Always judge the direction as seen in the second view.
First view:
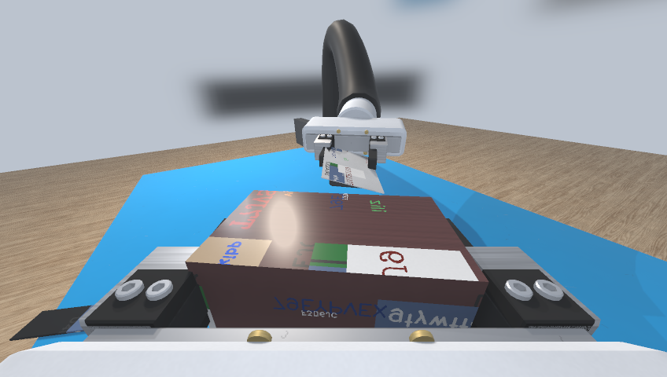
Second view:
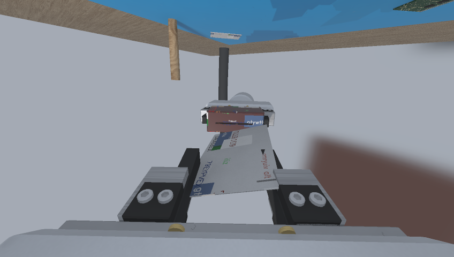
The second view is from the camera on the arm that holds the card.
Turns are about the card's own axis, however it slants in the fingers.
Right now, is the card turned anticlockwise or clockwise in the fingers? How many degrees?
16.2 deg anticlockwise

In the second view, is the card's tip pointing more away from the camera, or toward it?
Away
